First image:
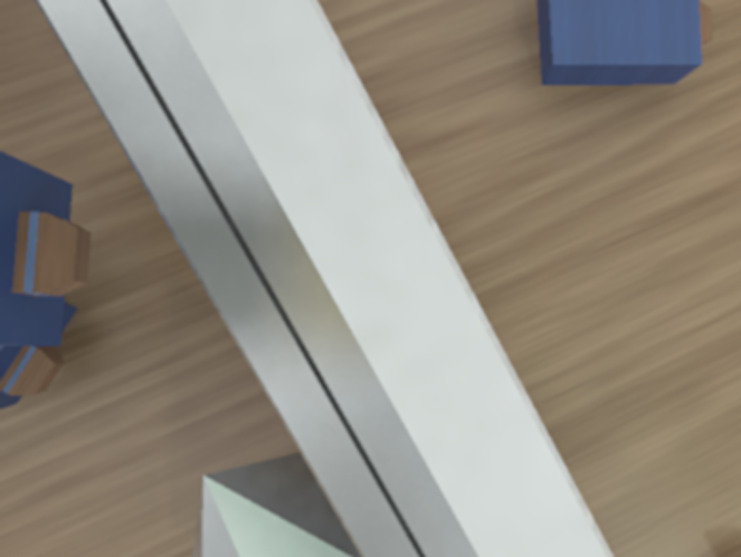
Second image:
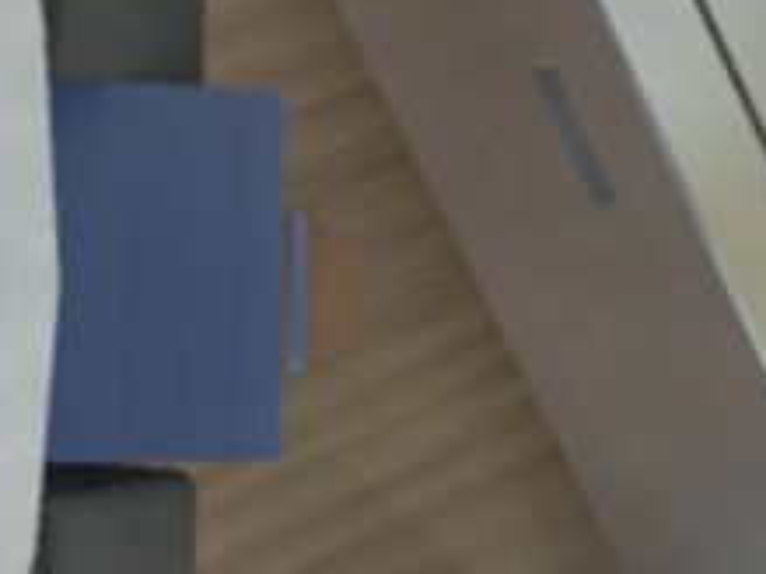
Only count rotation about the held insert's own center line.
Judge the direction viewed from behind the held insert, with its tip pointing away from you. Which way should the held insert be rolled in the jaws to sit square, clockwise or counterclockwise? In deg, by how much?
8° clockwise

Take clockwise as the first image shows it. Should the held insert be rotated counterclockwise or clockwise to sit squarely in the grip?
counterclockwise

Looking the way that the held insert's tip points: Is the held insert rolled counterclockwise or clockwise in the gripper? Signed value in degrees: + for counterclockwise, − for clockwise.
8
